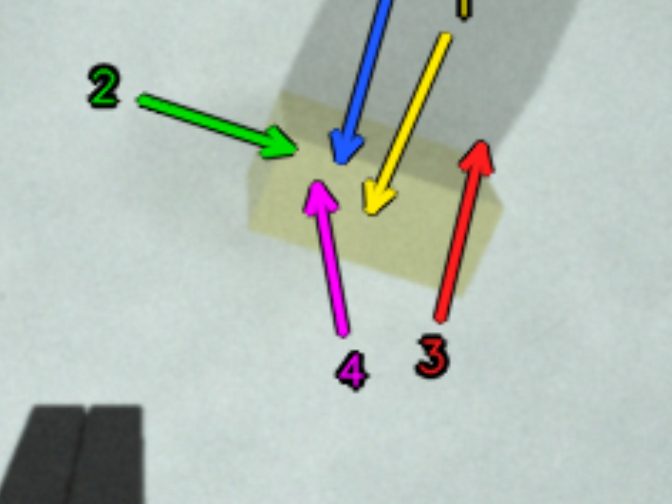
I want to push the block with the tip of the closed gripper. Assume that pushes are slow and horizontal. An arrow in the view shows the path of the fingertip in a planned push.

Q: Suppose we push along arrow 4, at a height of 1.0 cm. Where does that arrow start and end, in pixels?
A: From (343, 332) to (317, 186)

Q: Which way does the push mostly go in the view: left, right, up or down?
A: up

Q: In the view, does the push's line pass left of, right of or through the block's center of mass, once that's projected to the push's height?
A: Left of it

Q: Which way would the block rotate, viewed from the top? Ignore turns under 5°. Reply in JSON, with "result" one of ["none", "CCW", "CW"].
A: {"result": "CW"}
